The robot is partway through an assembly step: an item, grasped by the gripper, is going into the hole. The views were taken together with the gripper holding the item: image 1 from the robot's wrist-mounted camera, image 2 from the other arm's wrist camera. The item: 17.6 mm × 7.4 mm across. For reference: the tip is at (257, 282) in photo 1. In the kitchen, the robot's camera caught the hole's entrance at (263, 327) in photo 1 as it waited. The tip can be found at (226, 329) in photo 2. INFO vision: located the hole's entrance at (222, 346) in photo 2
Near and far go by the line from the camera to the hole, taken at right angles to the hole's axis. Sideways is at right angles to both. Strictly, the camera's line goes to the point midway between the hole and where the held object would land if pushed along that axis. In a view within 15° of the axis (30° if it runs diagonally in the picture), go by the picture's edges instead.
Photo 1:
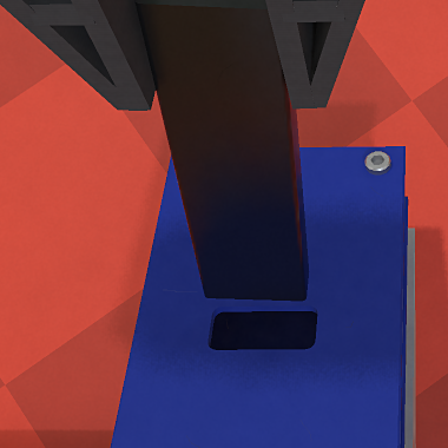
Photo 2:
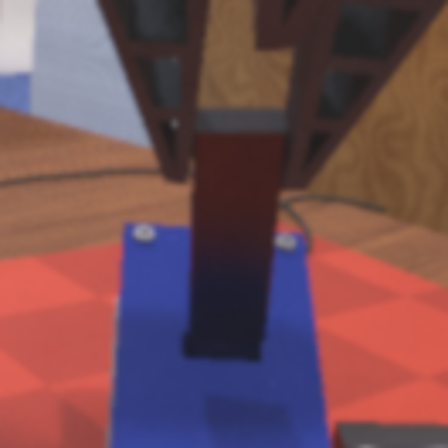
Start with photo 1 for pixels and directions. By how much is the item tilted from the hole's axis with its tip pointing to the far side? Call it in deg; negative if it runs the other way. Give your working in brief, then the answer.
If it were straight, the item would be seen about 36° from end-on
It's seen about 37° from end-on
Its tail end leans 37 - 36 = 1° to the far side, so its tip points to the near side
So: -1
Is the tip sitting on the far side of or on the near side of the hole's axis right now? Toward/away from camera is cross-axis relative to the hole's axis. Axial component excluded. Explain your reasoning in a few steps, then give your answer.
Photo 1: tip at (257, 282), hole at (263, 327)
Photo 2: tip at (226, 329), hole at (222, 346)
Let g be the gap along the axis, d the offset away from photo 1's camera, and s the offset to the right in photo 1
s ≈ 1.4 mm
In photo 1 it looks 7.8 mm out along the axis: 0.54 g + 0.84 d - 0.01 s = 7.8
In photo 2 it looks 3.9 mm out along the axis: 0.68 g - 0.64 d - 0.35 s = 3.9
Solving: g = 9.5 mm, d = 3.2 mm
So: far side
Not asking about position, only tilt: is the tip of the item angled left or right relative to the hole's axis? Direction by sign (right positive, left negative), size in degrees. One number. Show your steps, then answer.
Tip at (257, 282)
50 mm back along its center line: (222, 54)
If it were straight, that would be at (191, 67)
The difference has a component of 32.9 px right
At about 7.76 px/mm, that's 32.9 / 7.76 = 4.2 mm
Its tail end leans asin(4.2 / 50) = 5° that way, so its tip points left
So: -5
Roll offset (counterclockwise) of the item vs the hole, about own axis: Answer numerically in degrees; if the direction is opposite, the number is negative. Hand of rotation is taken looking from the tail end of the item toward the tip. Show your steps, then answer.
Across its tip, its midline runs from (206, 280) to (307, 284)
Matched to the hole, that would run from (206, 280) to (307, 284)
So it's rolled about 0°
So: 0
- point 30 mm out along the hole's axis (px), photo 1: (231, 227)
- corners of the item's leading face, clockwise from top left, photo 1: (209, 264), (309, 267), (306, 301), (203, 298)
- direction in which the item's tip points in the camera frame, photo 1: [-0.05, 0.60, 0.80]
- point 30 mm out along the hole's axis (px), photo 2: (237, 252)
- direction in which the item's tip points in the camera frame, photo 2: [-0.02, 0.71, 0.71]
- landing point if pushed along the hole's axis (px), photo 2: (222, 357)
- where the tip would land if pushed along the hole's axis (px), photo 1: (266, 311)
